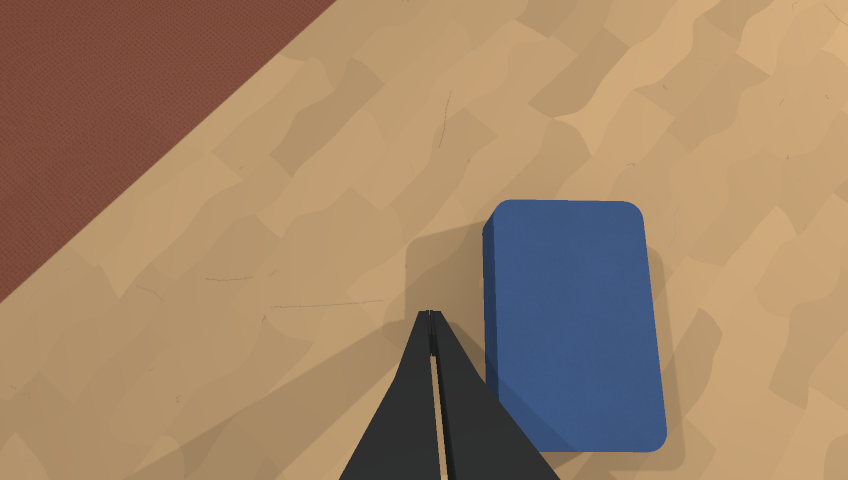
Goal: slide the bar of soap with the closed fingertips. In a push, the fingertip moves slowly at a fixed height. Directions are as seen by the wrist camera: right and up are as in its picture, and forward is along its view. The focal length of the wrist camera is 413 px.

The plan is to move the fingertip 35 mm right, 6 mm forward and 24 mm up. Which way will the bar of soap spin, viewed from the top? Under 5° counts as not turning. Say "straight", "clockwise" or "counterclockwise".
clockwise

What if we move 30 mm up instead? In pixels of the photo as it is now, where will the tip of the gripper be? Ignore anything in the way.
(429, 245)

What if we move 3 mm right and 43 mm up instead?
(436, 213)
